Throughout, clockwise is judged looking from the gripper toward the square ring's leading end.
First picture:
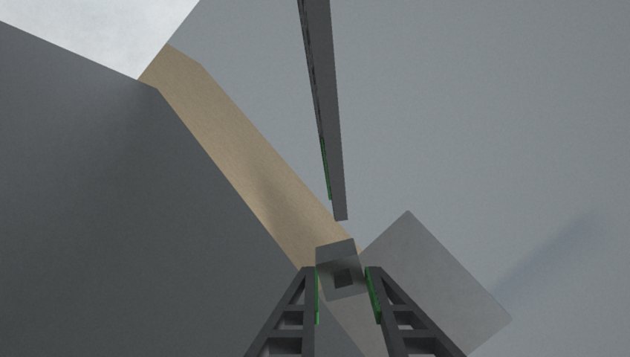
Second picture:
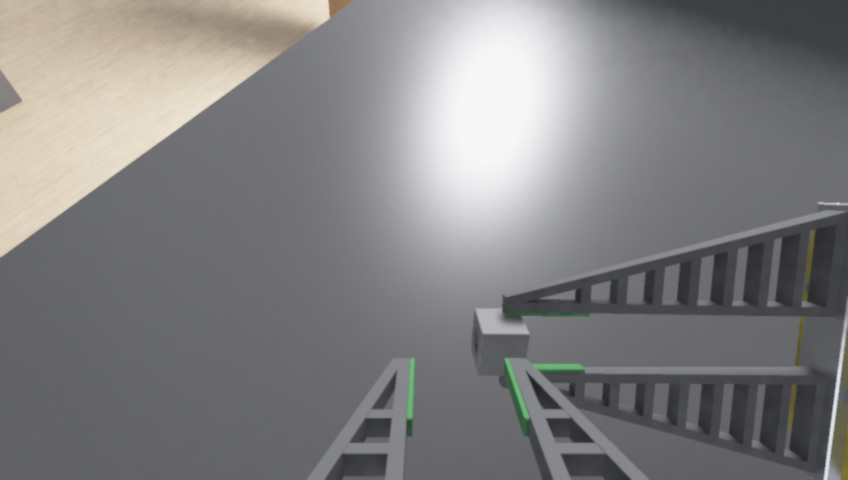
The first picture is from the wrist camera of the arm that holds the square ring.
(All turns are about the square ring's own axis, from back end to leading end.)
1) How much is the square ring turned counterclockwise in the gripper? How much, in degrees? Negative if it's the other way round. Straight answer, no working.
15.5

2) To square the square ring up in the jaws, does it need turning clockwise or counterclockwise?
Clockwise
